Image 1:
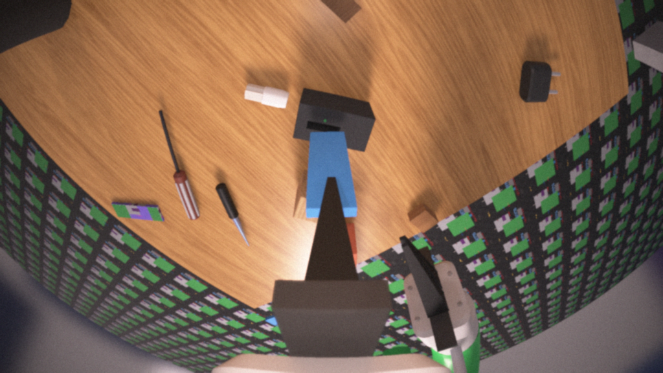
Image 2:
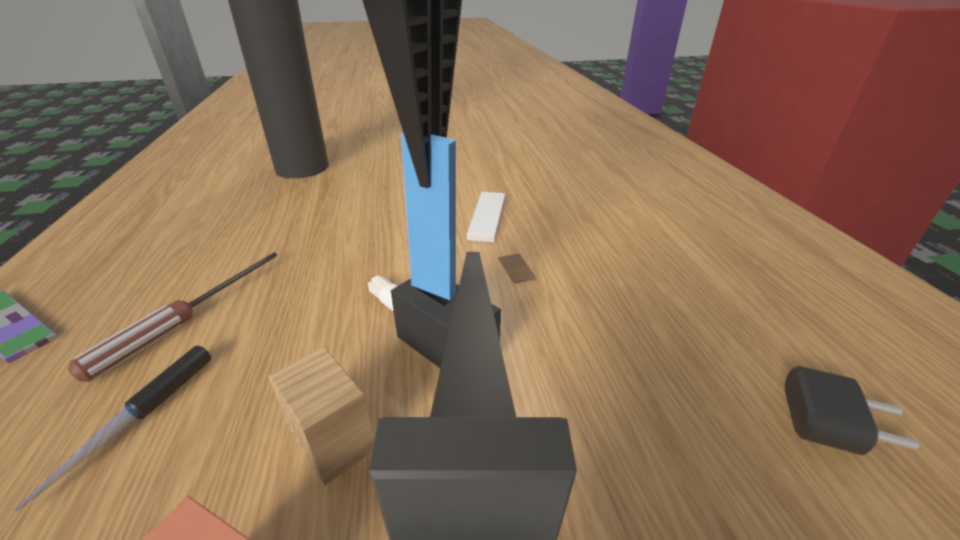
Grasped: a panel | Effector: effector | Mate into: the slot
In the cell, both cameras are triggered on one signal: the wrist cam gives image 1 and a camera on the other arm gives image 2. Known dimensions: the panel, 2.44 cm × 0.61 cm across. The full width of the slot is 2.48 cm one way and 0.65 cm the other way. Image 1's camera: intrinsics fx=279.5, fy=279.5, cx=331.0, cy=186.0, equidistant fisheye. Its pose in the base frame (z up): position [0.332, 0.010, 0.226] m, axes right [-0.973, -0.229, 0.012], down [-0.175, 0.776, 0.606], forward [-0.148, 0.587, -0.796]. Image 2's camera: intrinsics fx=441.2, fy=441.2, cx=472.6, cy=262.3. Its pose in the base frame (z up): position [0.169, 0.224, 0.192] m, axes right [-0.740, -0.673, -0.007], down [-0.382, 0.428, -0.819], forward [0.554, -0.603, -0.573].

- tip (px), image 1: (327, 135)
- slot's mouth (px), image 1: (323, 127)
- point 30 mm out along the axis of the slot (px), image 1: (322, 147)
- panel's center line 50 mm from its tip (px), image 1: (329, 173)
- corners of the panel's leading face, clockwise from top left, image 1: (310, 132), (344, 131), (343, 139), (310, 139)
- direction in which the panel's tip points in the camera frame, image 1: [-0.04, -0.59, 0.81]
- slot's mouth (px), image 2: (433, 293)
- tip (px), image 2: (433, 289)
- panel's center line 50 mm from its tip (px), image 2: (430, 207)
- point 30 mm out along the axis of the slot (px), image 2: (429, 248)
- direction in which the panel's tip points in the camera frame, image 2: [-0.02, 0.82, 0.57]
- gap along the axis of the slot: 6.5 mm
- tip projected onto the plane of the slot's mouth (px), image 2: (434, 298)
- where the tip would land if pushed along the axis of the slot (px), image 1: (327, 131)
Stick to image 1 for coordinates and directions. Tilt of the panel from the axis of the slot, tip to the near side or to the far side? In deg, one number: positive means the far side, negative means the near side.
1
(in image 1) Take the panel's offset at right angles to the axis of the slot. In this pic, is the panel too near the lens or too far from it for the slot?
Too far
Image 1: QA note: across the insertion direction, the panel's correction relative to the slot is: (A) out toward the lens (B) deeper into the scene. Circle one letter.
A
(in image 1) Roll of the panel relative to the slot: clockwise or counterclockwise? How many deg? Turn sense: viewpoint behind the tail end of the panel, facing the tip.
counterclockwise, 13°
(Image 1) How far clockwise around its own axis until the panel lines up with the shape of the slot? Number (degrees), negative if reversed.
13
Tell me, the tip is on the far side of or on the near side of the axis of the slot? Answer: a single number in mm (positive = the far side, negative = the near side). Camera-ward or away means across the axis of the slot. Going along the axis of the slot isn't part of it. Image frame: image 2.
-4.4
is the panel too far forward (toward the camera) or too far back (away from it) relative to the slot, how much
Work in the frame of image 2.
too far forward, 4.4 mm
